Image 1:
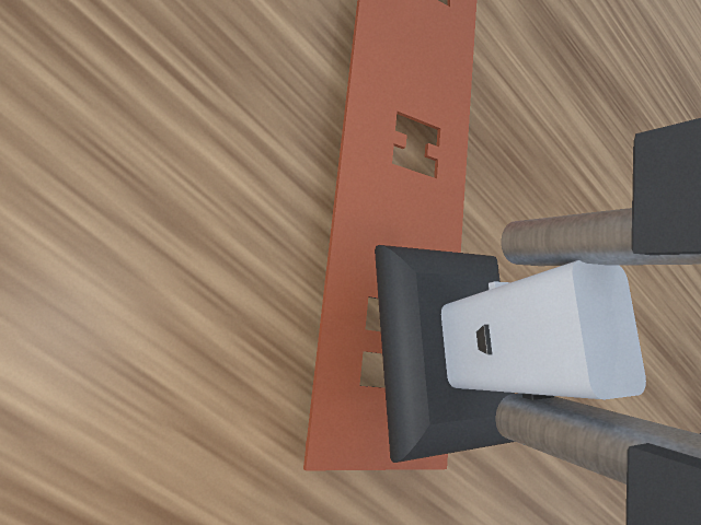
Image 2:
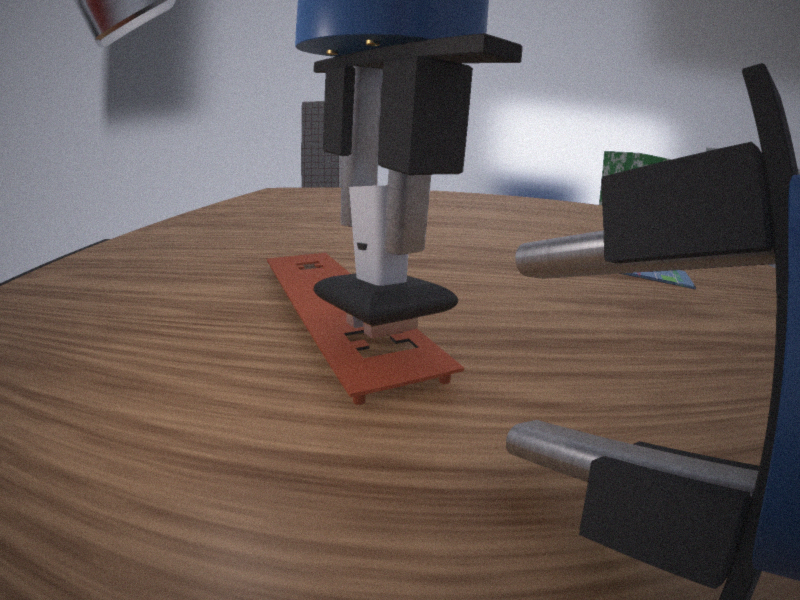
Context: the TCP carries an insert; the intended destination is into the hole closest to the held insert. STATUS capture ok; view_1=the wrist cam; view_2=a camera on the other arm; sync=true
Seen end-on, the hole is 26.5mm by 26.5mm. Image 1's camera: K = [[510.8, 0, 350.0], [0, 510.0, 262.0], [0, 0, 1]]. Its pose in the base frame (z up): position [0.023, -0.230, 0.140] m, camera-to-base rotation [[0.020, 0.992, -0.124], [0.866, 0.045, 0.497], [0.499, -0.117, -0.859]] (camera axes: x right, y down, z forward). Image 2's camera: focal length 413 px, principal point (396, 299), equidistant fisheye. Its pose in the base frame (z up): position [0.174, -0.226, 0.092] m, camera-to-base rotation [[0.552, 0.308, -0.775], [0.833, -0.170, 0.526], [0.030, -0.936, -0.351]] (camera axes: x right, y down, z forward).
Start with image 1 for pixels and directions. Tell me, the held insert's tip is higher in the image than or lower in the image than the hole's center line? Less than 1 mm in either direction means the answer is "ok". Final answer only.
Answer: lower
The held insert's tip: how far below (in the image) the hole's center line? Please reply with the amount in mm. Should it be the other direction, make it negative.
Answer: +1.5
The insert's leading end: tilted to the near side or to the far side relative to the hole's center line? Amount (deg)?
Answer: near side, 1°
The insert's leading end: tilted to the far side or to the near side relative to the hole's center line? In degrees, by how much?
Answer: near side, 1°
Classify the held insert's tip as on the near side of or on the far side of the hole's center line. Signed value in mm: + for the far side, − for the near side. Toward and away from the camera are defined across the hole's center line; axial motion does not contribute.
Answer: -0.1
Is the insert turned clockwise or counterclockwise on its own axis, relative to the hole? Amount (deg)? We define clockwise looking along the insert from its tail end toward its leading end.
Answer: counterclockwise, 7°
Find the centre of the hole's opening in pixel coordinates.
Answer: (400, 345)
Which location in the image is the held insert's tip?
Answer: (414, 351)
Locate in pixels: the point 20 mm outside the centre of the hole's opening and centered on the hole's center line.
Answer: (442, 346)
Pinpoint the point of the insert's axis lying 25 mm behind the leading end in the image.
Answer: (475, 343)
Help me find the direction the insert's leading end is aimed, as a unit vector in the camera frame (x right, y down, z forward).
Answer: [-0.52, 0.22, 0.83]
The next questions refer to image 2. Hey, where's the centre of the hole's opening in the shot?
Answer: (380, 340)
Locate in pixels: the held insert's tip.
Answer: (381, 326)
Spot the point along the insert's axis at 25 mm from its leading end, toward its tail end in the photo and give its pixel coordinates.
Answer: (380, 271)
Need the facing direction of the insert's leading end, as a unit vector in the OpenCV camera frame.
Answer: [0.00, 0.97, 0.25]
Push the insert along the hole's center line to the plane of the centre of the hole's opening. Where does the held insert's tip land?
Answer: (381, 341)
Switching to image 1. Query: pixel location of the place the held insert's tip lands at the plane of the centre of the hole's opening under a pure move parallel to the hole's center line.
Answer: (399, 350)
